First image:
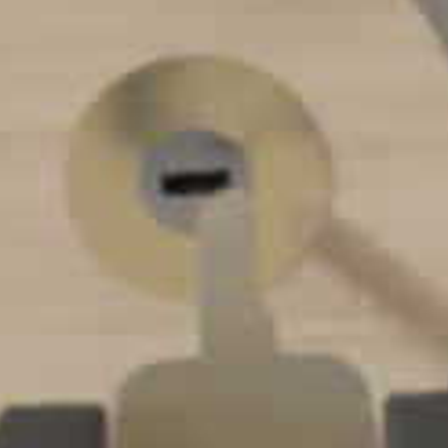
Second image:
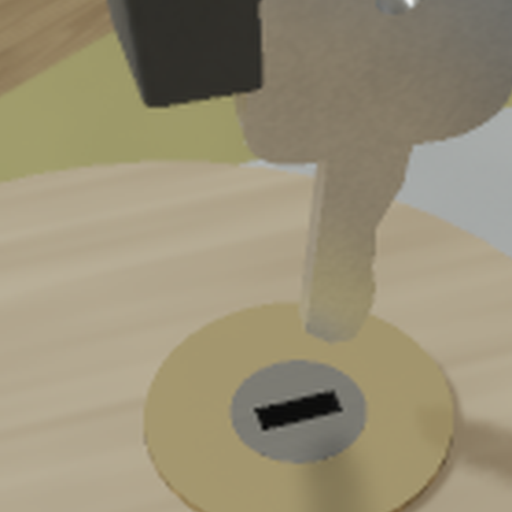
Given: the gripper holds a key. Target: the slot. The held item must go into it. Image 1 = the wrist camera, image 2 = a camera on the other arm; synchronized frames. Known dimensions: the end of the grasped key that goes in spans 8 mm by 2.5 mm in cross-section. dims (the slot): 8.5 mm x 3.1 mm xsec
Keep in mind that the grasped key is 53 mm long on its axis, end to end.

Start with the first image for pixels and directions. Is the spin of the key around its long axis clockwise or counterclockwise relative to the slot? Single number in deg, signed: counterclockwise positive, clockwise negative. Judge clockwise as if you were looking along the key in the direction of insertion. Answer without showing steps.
-2
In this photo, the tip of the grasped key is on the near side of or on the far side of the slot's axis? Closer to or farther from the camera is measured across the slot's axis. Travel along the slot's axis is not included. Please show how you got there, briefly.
The first image: leading end at (233, 199), slot at (196, 183)
The second image: leading end at (338, 331), slot at (298, 410)
Let g be the gap along the axis, d the offset away from the first image's camera, and s the offset to the right in the first image
s ≈ 4.4 mm
In the first image it looks 1.6 mm out along the axis: 0.35 g + 0.94 d - 0.03 s = 1.6
In the second image it looks 7.8 mm out along the axis: 0.67 g - 0.72 d + 0.17 s = 7.8
Solving: g = 8.9 mm, d = -1.5 mm
Answer: Near side
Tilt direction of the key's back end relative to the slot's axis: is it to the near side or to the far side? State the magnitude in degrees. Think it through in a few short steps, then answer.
Leading end at (233, 199)
30 mm back along its center line: (241, 371)
If it were straight, that would be at (235, 315)
The difference has a component of 58.7 px to the far side
At about 9.64 px/mm, that's 58.7 / 9.64 = 6.1 mm
Its back end leans asin(6.1 / 30) = 12° that way, so its leading end points to the near side
Answer: 12° to the far side
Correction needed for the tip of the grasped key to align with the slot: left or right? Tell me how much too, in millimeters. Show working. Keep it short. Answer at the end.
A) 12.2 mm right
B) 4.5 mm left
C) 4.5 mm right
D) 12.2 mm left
Leading end at (233, 199), slot at (196, 183)
Gap along the axis ≈ 8.9 mm
Pushed straight in, it lands at (233, 172)
Its miss has a component of 37.2 px right
Scale that way ≈ 8.35 px/mm
Offset = 37.2 / 8.35 = 4.5 mm
Answer: B
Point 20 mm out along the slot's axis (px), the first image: (192, 249)
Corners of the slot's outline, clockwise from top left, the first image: (159, 173), (231, 169), (232, 193), (161, 197)
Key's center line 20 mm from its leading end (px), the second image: (357, 207)
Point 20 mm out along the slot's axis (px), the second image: (297, 266)
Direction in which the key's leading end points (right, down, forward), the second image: [-0.07, 0.57, 0.82]
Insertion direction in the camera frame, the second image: [0.00, 0.72, 0.70]
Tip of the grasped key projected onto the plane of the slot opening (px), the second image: (337, 392)
